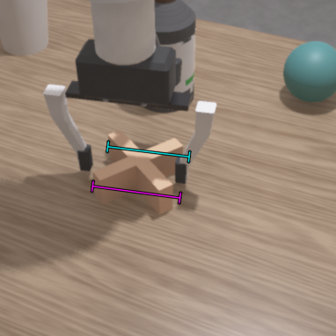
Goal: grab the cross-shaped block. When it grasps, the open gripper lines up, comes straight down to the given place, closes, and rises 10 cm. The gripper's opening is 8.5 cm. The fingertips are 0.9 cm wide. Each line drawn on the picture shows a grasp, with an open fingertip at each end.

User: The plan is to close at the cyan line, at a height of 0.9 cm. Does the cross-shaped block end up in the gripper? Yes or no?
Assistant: No
